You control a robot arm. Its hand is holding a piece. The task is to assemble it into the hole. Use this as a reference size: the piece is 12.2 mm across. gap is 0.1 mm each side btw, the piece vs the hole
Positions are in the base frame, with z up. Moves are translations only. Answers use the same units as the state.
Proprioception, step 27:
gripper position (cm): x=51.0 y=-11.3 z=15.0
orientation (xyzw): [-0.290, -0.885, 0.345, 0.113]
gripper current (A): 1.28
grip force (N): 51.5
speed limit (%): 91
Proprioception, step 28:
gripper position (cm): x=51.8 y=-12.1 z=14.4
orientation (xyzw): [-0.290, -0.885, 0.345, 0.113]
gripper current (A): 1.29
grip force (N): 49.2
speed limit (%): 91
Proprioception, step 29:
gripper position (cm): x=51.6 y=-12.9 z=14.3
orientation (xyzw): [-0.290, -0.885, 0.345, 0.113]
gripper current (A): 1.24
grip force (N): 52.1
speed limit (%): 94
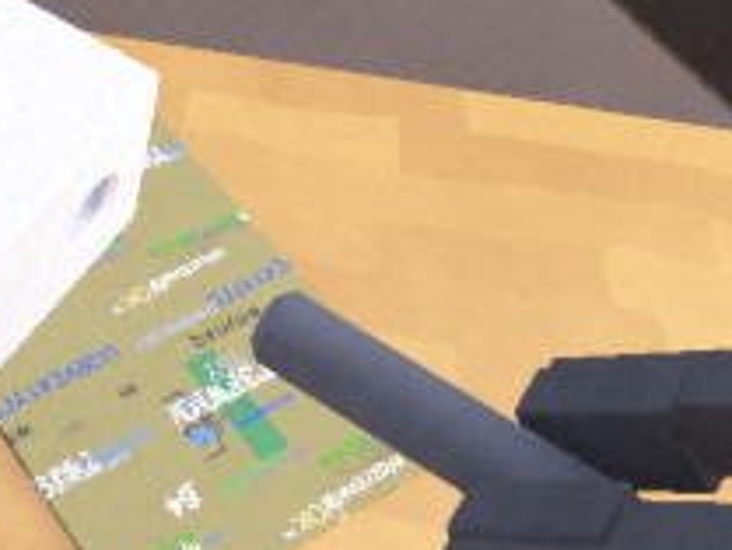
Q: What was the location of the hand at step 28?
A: x=51.8 y=-12.1 z=14.4
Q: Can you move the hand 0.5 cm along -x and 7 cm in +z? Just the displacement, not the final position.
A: x=-0.5 y=0.0 z=7.0
